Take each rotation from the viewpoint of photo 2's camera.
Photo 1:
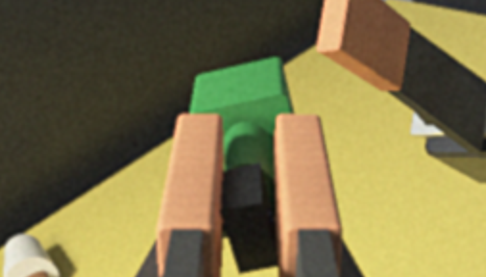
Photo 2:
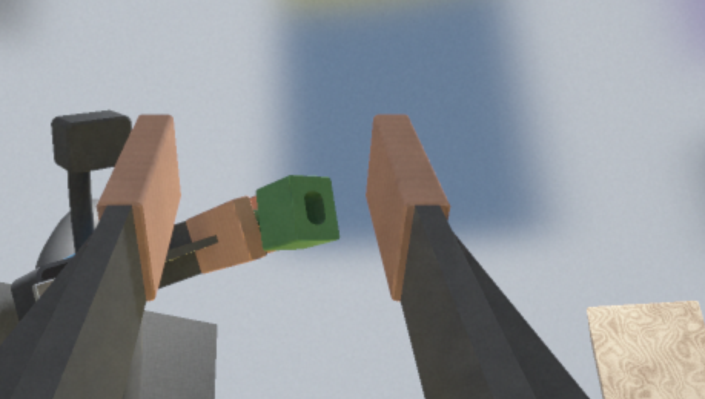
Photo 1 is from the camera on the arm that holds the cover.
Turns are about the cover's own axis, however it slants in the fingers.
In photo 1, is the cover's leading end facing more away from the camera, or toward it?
Away
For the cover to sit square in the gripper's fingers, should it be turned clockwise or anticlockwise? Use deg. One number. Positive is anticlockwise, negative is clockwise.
+14
